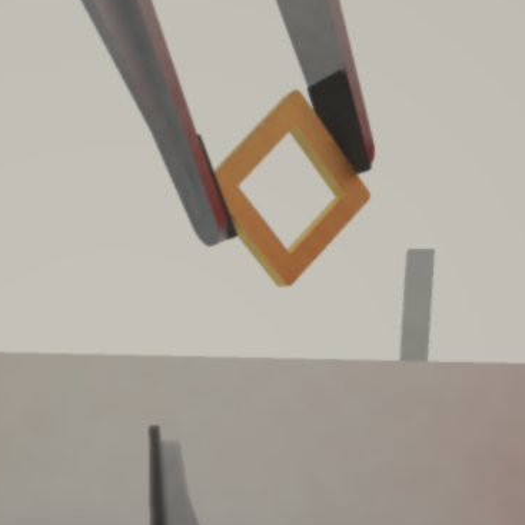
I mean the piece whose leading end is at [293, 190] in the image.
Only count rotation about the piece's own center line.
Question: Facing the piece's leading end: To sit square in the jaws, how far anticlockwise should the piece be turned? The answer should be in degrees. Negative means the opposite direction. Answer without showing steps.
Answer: -19
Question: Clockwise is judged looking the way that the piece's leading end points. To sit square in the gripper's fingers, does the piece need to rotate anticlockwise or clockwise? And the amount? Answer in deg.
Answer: Anticlockwise, 19°
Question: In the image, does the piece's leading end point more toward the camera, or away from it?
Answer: Toward
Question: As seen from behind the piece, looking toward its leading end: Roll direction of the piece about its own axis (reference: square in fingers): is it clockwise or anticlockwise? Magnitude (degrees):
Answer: Clockwise, 19°
